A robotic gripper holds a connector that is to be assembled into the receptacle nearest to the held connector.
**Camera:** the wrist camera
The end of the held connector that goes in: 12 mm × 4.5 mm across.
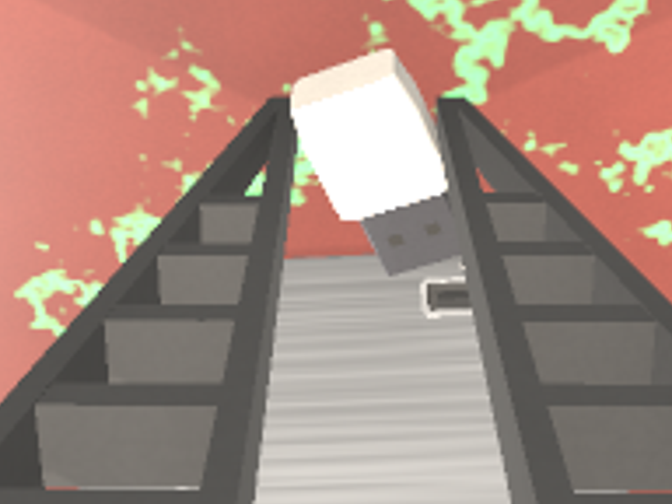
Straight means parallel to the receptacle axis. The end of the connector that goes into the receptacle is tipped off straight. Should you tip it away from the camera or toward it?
away
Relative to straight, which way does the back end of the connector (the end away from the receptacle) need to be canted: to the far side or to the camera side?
Camera side
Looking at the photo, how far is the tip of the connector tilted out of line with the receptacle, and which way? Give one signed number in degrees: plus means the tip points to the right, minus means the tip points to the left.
19°
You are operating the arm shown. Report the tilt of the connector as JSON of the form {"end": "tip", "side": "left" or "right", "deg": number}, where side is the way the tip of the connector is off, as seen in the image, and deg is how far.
{"end": "tip", "side": "right", "deg": 19}
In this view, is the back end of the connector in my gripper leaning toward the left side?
Yes
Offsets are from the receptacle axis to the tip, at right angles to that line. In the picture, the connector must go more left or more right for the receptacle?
More right
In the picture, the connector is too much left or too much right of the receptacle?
Too much left
